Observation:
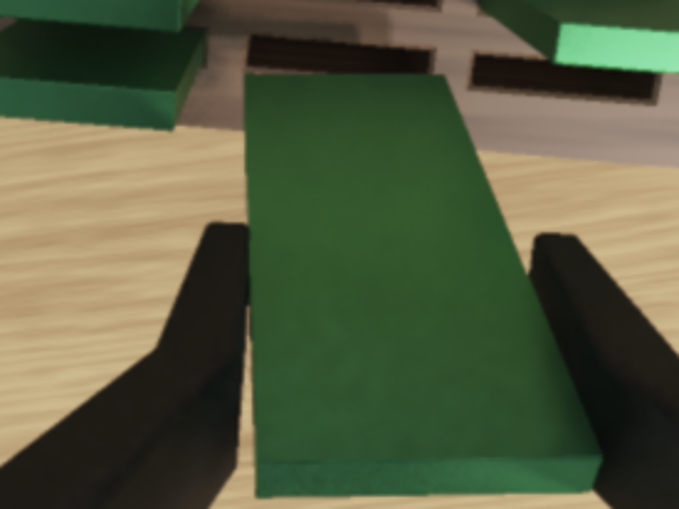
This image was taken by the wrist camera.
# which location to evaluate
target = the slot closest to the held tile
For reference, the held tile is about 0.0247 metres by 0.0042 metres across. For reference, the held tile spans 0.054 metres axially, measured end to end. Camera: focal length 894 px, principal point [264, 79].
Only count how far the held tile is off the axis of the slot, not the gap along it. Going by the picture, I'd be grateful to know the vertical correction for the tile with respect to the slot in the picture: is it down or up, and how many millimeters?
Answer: Up, 1.0 mm

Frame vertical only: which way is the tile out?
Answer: Toward the bottom

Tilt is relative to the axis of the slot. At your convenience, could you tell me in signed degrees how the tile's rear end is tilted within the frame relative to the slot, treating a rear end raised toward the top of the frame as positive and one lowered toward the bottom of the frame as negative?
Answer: -17°

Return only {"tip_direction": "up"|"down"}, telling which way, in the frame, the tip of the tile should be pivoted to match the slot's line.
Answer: {"tip_direction": "down"}

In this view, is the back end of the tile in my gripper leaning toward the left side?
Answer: No

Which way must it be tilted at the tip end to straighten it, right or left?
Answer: right

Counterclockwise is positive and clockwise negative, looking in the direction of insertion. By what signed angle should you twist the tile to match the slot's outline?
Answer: -3°

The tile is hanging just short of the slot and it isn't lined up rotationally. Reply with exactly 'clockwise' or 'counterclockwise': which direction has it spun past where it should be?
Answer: counterclockwise
